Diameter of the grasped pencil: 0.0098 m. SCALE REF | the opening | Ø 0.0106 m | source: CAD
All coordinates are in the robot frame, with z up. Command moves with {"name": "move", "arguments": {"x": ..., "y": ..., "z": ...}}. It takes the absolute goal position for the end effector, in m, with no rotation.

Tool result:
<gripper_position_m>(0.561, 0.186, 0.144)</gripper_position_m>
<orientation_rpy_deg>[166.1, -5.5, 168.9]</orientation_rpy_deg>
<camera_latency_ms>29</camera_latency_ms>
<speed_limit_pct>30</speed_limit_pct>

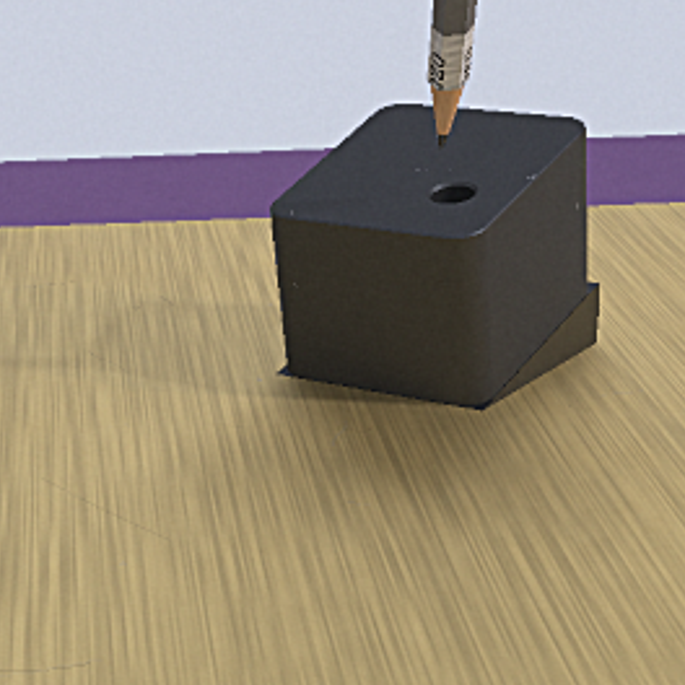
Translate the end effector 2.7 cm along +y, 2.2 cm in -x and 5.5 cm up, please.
{"name": "move", "arguments": {"x": 0.539, "y": 0.213, "z": 0.199}}
